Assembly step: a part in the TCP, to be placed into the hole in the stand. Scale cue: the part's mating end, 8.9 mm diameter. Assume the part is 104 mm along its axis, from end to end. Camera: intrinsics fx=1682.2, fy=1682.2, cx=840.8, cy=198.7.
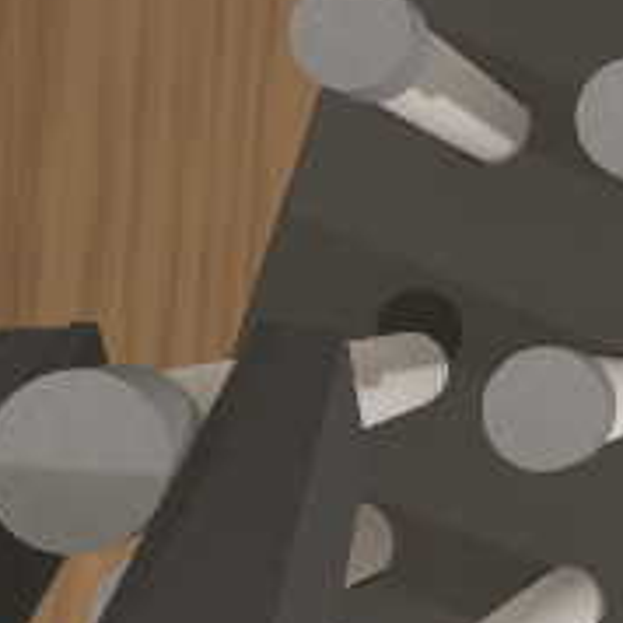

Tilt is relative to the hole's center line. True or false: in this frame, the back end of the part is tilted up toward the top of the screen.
False
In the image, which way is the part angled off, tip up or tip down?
Tip up
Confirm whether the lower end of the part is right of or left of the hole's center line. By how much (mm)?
left, 0.2 mm
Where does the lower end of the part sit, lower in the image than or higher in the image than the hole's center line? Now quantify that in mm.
lower, 4.6 mm
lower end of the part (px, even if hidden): (411, 369)
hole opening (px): (418, 330)
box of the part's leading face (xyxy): [377, 336, 445, 402]
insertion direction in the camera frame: [0.00, 0.10, 1.00]
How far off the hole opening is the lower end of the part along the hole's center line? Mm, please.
Can't tell exactly from nearly end-on: probably 0 to 17 mm. A look from the side would help.
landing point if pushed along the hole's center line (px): (416, 369)
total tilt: 4.7°
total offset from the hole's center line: 4.6 mm
